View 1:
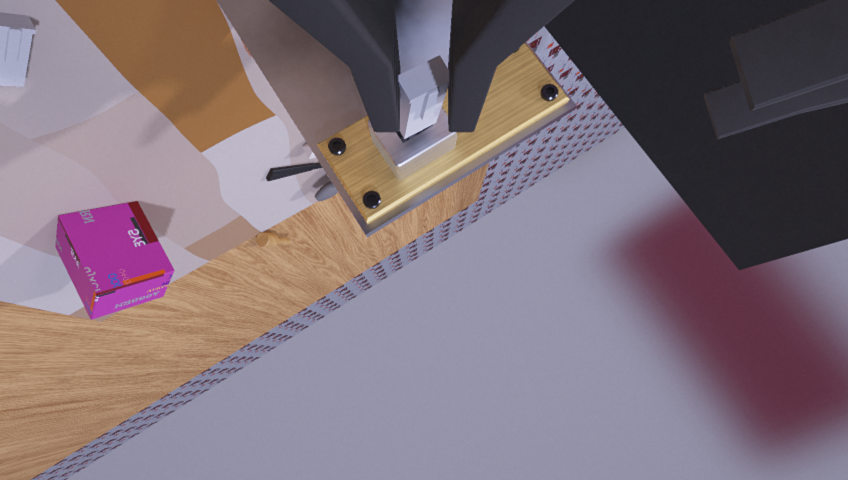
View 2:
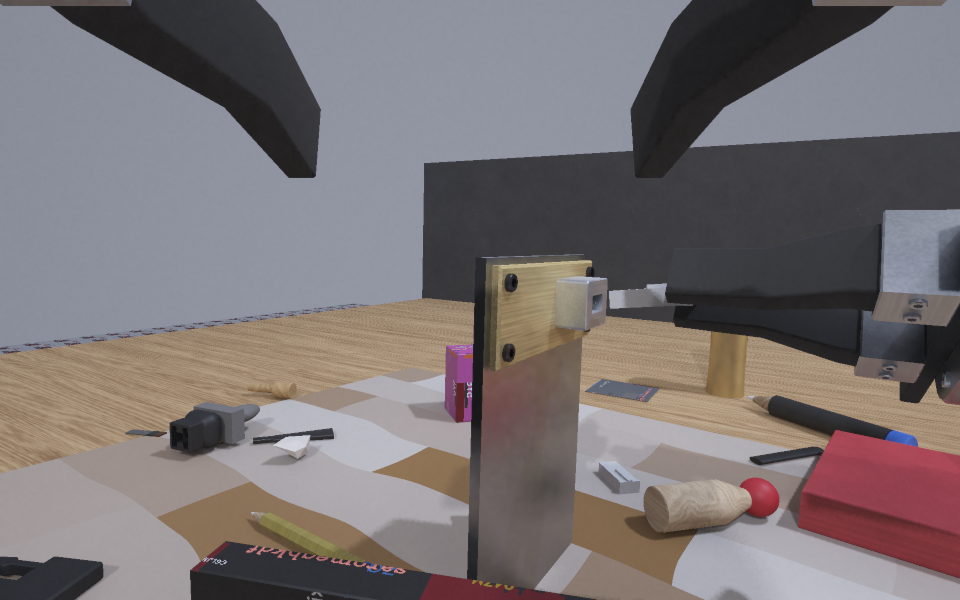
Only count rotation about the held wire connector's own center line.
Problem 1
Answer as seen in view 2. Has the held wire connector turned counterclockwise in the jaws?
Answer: yes
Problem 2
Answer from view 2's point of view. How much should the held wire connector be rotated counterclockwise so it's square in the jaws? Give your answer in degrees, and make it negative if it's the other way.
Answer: -30
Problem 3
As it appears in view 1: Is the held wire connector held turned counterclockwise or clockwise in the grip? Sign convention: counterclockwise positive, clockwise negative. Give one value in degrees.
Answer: 30
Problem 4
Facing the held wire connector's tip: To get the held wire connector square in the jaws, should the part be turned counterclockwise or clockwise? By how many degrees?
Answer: counterclockwise, 30°
